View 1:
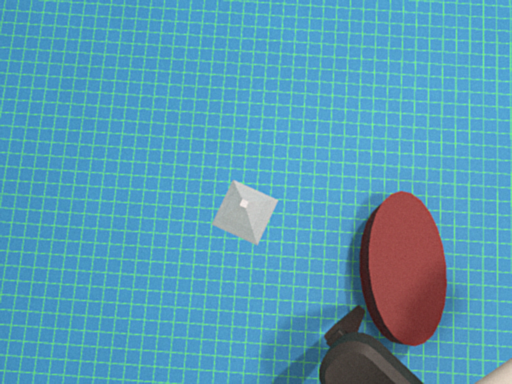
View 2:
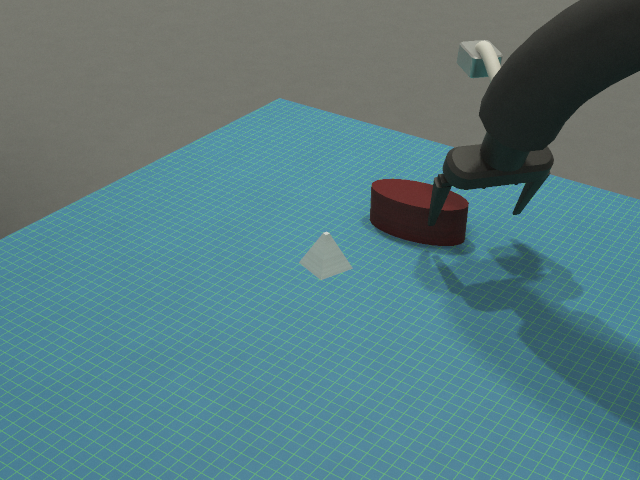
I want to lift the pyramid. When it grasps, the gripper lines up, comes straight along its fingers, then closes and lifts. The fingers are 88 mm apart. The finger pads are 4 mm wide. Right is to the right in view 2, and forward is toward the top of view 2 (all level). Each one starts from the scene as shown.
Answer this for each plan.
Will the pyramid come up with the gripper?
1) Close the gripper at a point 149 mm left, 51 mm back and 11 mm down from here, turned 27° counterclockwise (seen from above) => Yes.
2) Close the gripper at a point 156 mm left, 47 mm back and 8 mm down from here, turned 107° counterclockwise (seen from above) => Yes.
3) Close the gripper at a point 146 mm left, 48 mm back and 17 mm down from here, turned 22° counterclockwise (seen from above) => Yes.
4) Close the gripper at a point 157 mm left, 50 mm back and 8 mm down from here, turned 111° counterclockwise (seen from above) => Yes.
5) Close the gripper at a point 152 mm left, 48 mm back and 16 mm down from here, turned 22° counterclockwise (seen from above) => Yes.
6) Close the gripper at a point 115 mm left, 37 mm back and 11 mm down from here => No.
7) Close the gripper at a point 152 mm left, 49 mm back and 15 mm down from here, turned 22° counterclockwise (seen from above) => Yes.
